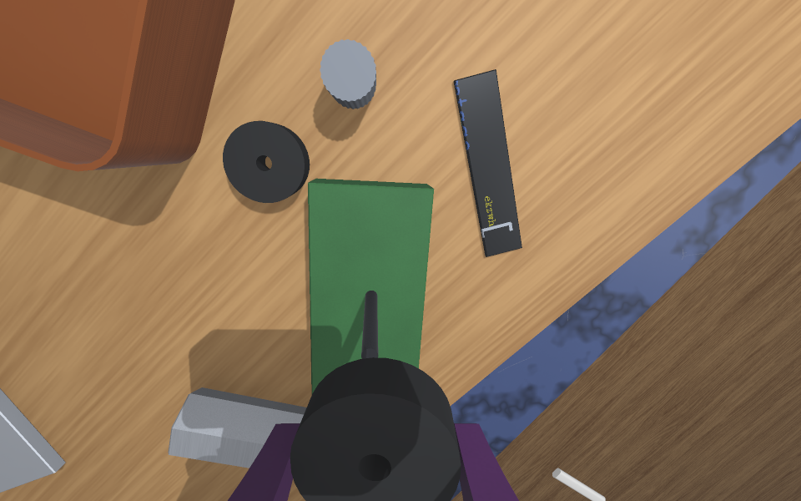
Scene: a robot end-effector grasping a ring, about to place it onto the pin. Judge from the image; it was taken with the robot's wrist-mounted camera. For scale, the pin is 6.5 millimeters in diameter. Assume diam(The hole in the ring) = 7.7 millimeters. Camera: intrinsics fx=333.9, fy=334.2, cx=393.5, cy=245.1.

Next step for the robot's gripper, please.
Tilt the ring's back end 5.2° right and 2.4° to the far side, pivoting on its leading end. Shift the ring 3.2 mm left and 3.8 mm to the far side. Then guide it straight on.

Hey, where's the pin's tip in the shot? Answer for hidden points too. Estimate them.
(369, 356)

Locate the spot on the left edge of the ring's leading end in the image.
(307, 418)

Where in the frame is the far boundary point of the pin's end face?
(369, 363)

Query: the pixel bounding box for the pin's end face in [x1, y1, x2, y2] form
[361, 348, 378, 363]

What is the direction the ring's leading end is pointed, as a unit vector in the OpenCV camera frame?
[0.04, -0.24, 0.97]

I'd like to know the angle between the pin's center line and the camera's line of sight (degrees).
34.6°

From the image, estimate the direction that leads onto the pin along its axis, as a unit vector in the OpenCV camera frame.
[-0.05, -0.28, 0.96]

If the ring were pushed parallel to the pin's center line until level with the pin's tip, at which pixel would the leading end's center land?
(378, 347)

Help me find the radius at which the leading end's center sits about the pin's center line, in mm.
5.0 mm
